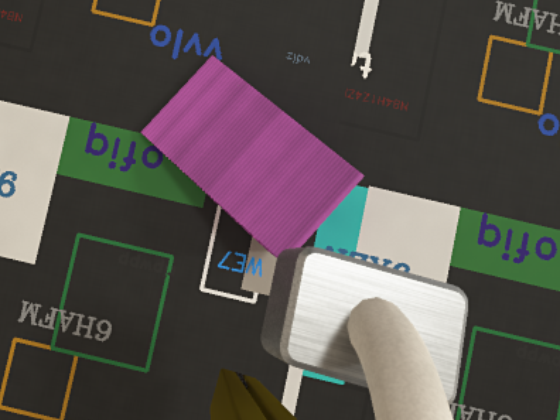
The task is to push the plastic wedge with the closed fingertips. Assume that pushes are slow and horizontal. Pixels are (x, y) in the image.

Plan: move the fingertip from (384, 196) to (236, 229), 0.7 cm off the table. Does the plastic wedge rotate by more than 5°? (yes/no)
yes
